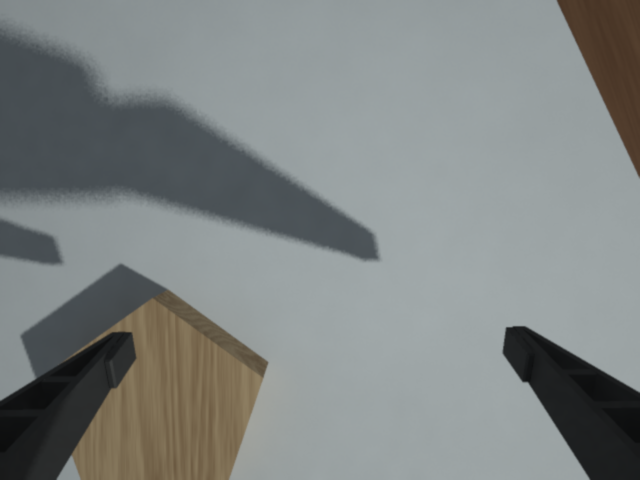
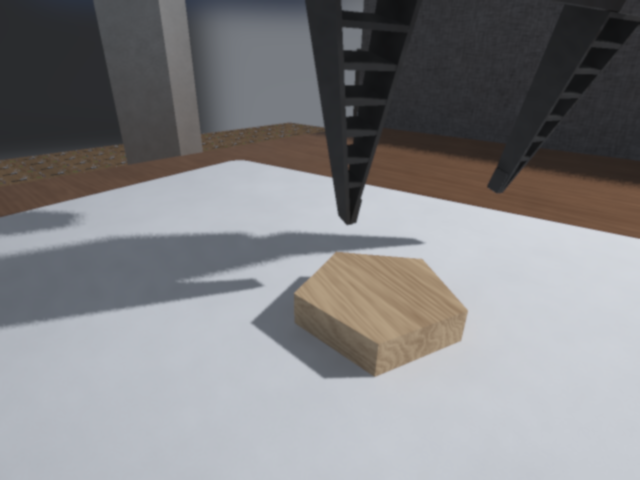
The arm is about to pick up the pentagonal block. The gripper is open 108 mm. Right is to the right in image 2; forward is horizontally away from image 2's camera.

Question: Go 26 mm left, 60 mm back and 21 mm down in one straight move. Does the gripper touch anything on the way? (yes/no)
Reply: no
